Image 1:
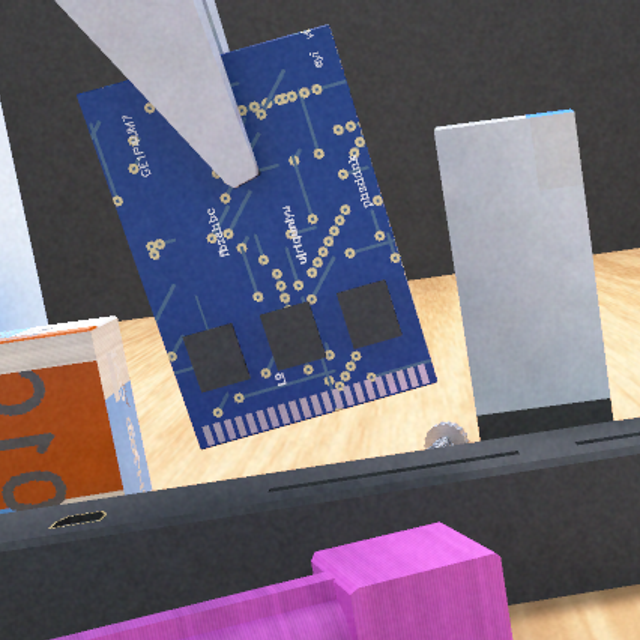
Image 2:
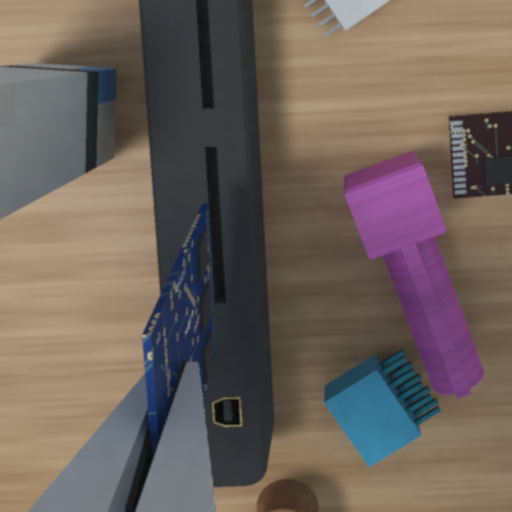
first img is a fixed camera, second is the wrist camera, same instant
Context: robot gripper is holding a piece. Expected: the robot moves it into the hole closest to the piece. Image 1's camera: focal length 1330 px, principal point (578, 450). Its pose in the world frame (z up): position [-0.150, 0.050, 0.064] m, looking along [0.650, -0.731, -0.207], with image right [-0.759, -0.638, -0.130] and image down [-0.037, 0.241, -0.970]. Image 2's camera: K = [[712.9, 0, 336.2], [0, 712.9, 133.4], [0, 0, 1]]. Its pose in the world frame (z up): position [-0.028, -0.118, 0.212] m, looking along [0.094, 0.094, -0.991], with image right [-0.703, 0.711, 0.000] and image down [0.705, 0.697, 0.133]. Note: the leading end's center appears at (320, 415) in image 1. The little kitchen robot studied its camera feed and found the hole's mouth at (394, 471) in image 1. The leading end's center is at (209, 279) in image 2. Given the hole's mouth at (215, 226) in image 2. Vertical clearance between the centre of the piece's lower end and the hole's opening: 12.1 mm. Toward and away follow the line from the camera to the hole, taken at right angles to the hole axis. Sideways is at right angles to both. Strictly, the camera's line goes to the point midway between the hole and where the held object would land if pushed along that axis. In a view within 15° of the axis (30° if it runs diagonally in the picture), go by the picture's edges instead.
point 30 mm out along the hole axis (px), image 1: (368, 308)
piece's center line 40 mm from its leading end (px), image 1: (249, 198)
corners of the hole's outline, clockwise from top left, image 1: (269, 488), (518, 450), (519, 454), (267, 492)
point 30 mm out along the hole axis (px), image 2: (194, 258)
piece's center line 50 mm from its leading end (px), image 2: (170, 394)
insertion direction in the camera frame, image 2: [0.00, -0.13, 0.99]
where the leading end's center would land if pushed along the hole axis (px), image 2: (216, 265)
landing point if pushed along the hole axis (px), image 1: (331, 480)
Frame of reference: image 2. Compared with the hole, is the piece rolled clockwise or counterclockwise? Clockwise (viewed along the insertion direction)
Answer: clockwise
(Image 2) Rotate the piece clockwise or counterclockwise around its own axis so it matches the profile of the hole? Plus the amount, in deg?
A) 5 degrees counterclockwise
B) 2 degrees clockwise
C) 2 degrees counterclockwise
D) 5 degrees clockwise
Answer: C
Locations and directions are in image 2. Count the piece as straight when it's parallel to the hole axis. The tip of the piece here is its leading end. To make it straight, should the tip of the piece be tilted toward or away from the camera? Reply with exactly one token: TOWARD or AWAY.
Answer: AWAY
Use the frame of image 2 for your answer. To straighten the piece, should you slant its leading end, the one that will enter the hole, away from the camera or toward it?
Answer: away
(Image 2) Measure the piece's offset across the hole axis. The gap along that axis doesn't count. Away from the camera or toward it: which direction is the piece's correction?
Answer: Toward the camera.
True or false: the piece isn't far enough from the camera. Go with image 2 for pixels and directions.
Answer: False
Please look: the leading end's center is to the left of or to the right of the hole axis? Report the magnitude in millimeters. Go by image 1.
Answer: left, 12 mm
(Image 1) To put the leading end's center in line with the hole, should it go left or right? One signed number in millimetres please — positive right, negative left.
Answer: 12
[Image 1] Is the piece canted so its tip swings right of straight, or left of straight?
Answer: Right
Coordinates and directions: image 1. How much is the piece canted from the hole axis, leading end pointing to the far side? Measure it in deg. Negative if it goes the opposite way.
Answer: 0
